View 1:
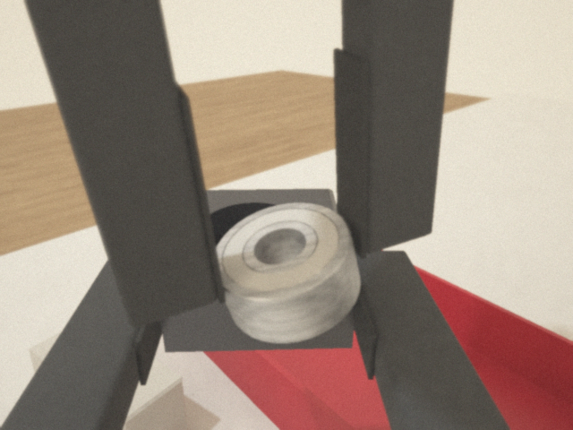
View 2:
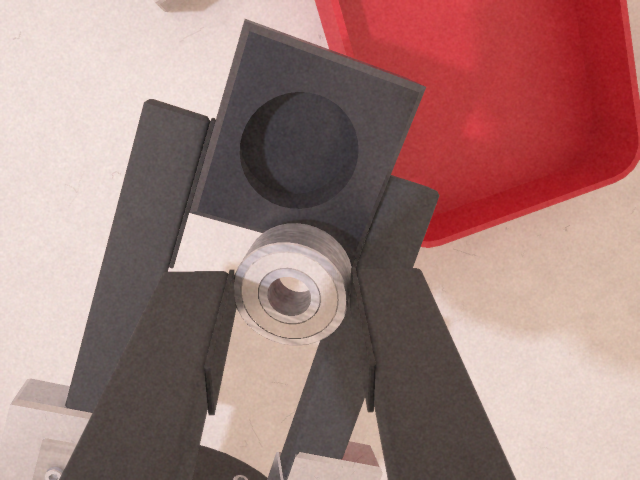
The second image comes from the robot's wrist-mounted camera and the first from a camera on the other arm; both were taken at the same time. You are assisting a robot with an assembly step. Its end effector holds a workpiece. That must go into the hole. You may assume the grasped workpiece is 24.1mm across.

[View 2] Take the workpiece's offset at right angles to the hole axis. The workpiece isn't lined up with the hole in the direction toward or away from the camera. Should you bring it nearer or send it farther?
Nearer
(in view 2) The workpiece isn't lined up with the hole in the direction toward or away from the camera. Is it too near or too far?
Too far
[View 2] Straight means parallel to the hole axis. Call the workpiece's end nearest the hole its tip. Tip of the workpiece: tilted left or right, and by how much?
Right by 15°
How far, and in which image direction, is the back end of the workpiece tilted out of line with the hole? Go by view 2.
15° to the left
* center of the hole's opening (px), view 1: [252, 229]
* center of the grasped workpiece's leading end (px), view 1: [293, 288]
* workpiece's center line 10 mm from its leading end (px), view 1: [280, 247]
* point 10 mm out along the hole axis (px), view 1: [251, 190]
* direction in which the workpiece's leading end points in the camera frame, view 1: [0.24, 0.78, 0.57]
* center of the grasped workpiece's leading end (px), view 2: [298, 273]
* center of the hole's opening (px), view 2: [299, 152]
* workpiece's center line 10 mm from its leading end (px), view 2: [289, 295]
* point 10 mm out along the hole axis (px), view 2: [304, 165]
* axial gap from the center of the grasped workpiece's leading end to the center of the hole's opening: 3.3 mm
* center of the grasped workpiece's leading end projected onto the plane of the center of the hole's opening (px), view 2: [297, 267]
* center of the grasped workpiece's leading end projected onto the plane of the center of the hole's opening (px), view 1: [293, 302]
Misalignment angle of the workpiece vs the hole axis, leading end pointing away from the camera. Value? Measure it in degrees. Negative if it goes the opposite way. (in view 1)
+6
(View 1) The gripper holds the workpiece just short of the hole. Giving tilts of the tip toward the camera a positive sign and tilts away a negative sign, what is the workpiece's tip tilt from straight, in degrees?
-6°
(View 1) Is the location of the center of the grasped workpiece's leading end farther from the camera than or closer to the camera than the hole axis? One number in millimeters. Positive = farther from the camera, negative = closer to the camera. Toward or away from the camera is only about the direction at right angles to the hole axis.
-25.2
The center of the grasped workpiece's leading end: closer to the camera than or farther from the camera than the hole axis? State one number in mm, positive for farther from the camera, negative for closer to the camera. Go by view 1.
-25.2
